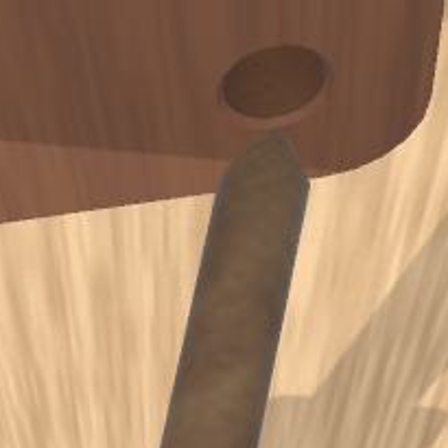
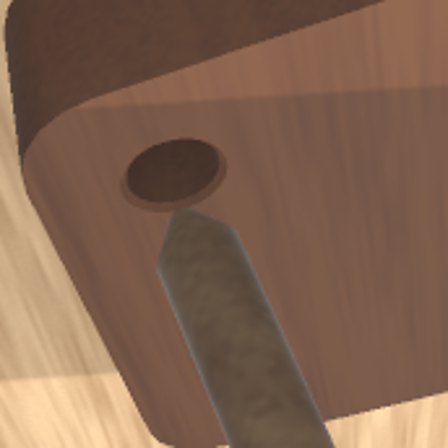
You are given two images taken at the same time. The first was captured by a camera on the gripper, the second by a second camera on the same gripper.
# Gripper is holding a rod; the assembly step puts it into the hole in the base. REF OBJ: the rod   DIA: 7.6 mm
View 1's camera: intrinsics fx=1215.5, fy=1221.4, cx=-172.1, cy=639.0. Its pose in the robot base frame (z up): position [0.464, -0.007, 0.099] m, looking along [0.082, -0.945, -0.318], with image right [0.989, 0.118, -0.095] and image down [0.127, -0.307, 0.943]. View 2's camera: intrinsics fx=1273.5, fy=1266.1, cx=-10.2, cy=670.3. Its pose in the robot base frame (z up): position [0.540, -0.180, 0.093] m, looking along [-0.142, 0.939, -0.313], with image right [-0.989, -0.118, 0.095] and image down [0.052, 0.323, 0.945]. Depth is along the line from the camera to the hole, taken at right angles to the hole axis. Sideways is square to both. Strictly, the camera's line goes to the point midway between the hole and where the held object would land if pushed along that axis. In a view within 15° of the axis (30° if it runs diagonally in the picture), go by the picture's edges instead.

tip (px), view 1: (273, 140)
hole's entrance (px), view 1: (274, 88)
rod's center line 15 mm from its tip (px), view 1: (240, 293)
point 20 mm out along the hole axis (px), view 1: (279, 284)
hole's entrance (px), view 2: (173, 176)
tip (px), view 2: (181, 217)
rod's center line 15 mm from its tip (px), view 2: (238, 348)
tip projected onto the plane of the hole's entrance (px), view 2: (174, 172)
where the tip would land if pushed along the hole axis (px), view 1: (271, 94)
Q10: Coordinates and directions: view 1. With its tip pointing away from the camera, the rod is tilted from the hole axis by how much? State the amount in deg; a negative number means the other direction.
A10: -2
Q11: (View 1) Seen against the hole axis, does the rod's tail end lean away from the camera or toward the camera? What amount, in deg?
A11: away, 2 degrees
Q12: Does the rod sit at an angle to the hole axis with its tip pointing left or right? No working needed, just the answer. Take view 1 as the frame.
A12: right
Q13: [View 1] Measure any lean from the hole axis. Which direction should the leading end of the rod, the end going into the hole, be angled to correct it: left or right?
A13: left
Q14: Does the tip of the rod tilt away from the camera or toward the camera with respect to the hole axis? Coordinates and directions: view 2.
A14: away
